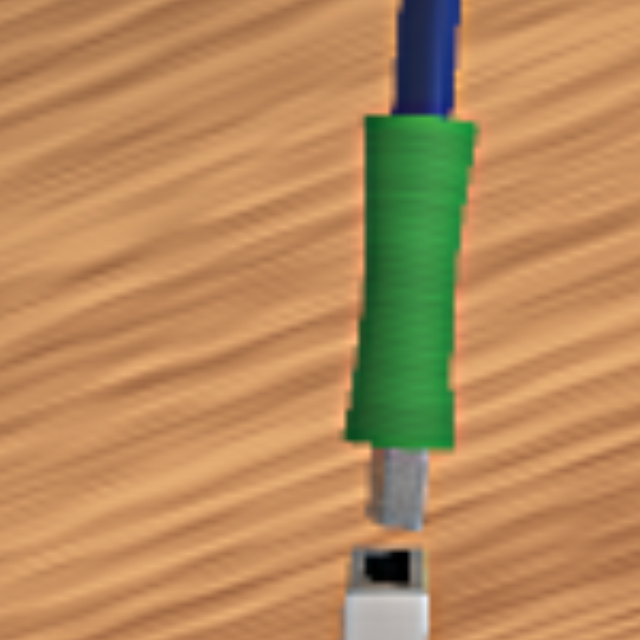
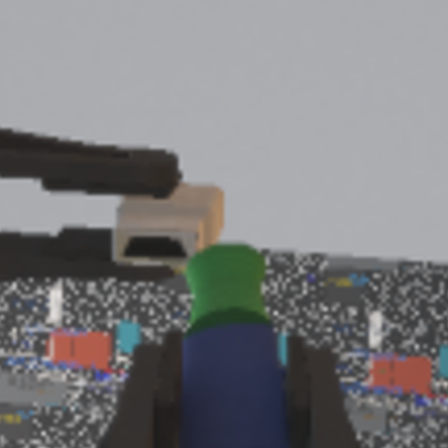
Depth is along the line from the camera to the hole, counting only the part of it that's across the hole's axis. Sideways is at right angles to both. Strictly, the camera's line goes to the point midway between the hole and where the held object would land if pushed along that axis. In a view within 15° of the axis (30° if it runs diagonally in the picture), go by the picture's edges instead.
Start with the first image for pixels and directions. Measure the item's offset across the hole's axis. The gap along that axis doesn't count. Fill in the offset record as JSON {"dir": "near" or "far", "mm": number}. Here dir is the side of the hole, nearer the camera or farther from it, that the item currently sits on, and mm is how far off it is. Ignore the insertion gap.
{"dir": "far", "mm": 11.0}

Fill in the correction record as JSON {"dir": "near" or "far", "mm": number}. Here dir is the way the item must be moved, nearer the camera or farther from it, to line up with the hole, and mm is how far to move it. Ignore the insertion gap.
{"dir": "near", "mm": 11.0}

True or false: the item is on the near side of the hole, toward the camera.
False

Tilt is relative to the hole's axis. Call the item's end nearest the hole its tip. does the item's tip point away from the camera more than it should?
no

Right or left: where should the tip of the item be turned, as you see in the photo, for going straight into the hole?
right
